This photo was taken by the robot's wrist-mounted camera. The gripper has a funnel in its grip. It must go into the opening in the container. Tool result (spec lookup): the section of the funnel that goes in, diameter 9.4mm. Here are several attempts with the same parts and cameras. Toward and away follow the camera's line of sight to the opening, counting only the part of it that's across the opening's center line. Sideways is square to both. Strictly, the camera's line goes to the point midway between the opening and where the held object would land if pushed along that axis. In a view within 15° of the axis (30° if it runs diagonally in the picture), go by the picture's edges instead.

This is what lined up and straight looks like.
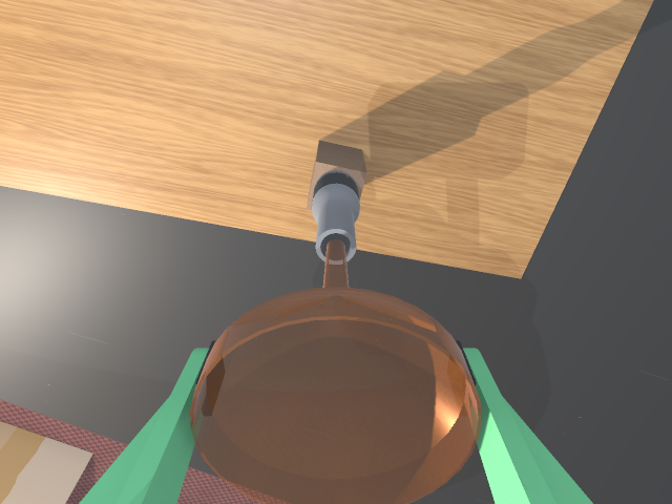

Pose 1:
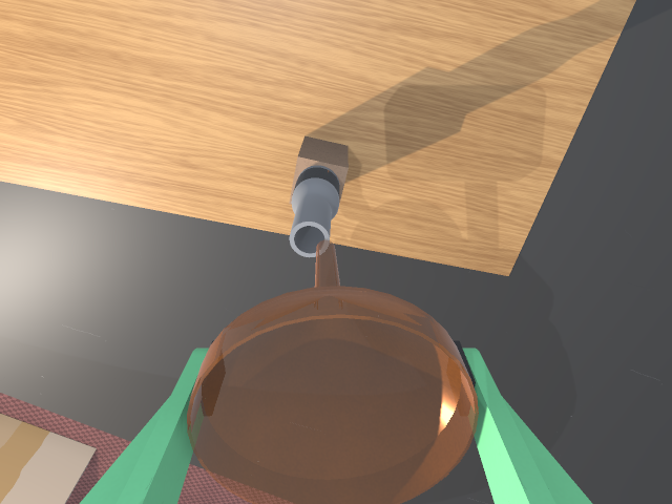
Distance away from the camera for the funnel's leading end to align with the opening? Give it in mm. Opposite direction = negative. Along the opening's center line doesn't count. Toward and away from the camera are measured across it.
-1.3

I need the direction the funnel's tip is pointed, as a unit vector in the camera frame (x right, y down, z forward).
[-0.04, -0.47, 0.88]

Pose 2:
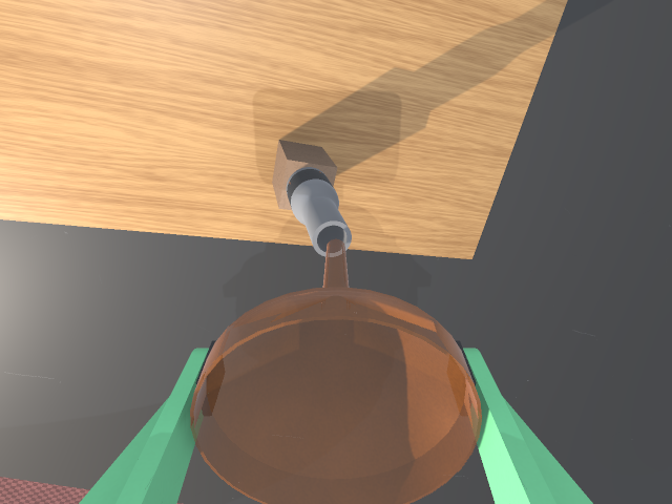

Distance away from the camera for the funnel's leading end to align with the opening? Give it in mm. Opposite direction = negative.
-2.1

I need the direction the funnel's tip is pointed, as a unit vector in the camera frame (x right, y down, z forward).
[0.00, -0.47, 0.88]

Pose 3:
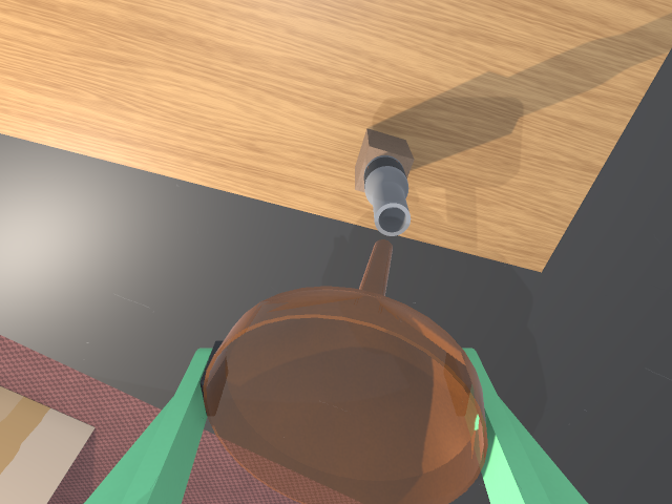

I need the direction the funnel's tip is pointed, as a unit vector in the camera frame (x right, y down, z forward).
[0.21, -0.47, 0.86]

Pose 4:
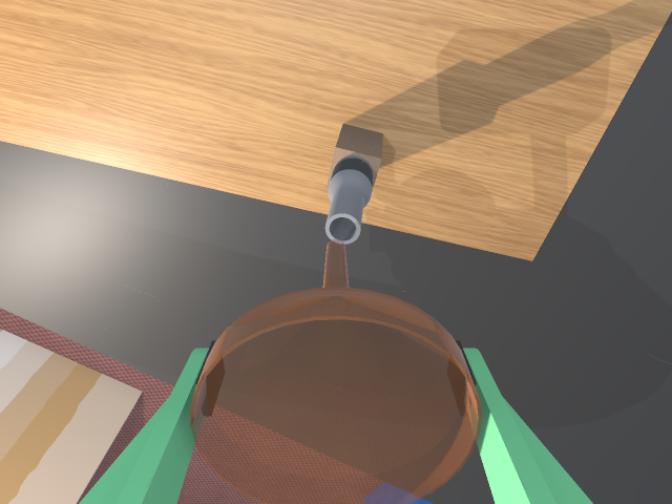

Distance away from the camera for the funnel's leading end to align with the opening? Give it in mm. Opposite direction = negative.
6.5

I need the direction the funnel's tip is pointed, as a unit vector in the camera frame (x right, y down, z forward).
[0.00, -0.47, 0.88]

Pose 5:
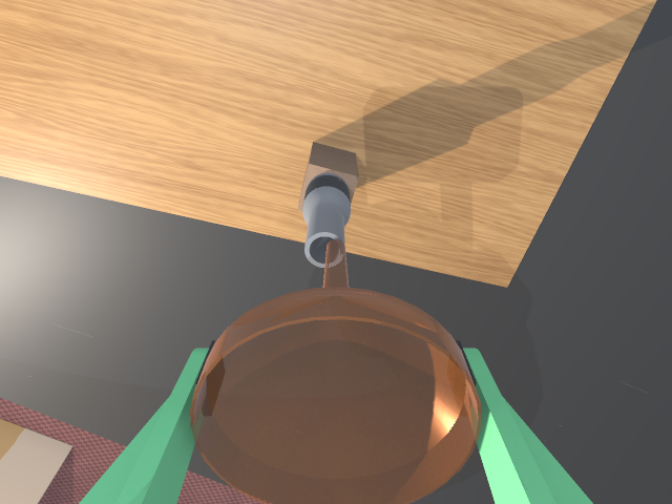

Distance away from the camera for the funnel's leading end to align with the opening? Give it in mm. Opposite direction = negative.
1.6

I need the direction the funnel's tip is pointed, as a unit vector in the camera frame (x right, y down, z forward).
[0.00, -0.47, 0.88]

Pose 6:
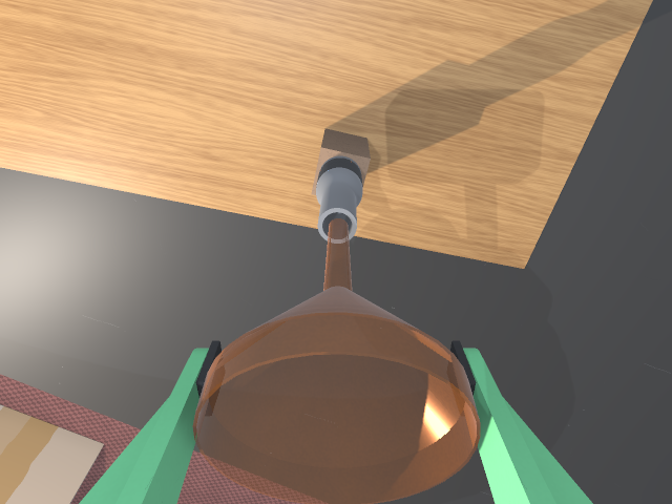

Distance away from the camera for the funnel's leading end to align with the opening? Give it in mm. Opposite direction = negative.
4.8

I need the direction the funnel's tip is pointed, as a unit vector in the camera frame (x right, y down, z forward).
[0.01, -0.60, 0.80]
